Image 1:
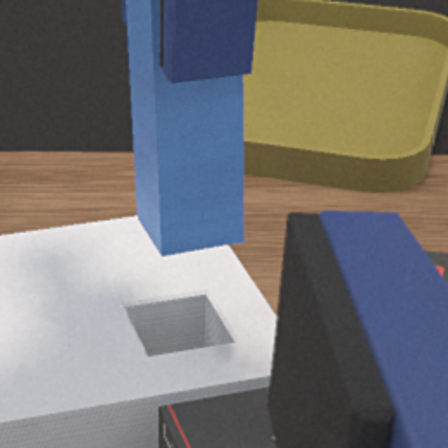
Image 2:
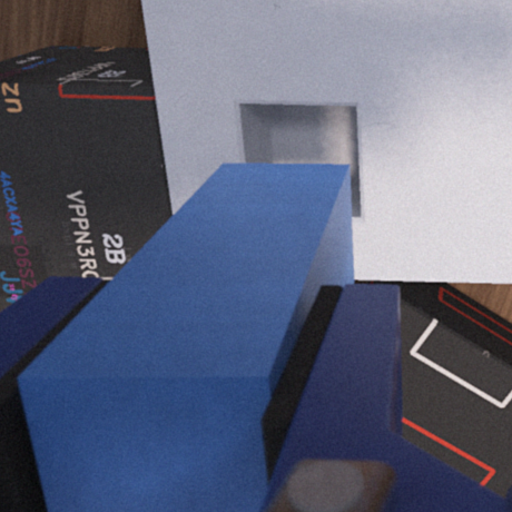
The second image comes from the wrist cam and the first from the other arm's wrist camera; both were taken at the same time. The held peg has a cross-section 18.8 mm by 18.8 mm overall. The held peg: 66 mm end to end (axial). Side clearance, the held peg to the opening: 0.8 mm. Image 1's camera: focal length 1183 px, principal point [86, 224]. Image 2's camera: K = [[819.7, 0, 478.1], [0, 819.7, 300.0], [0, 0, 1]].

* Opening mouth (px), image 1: [178, 321]
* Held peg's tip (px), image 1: [189, 230]
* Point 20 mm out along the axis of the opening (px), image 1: [180, 248]
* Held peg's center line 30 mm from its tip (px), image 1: [185, 105]
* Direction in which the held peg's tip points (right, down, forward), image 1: [0.07, 0.88, 0.46]
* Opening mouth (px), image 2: [301, 163]
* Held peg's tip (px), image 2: [291, 223]
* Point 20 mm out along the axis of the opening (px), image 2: [274, 199]
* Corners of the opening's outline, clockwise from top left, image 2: [237, 104], [356, 107], [360, 218], [249, 216]
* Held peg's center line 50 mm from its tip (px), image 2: [210, 381]
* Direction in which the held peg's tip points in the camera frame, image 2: [-0.05, -0.40, 0.92]
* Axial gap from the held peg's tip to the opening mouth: 22.5 mm
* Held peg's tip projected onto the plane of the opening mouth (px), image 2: [318, 180]
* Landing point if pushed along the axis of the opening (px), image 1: [187, 312]
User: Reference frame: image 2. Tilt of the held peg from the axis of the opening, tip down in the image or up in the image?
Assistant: Down
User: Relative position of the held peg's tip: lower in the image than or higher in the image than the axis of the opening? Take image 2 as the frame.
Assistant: Lower
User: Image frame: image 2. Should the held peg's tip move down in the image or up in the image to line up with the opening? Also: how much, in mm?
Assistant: Up, 3.1 mm
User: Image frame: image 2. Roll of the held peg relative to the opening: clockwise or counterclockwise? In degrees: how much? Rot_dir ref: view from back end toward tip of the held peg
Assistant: 0°
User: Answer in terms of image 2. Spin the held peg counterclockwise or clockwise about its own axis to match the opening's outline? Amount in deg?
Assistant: 0°
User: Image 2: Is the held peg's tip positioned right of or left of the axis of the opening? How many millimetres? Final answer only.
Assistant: Right, 2.8 mm
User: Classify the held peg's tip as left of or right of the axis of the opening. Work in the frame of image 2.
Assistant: Right
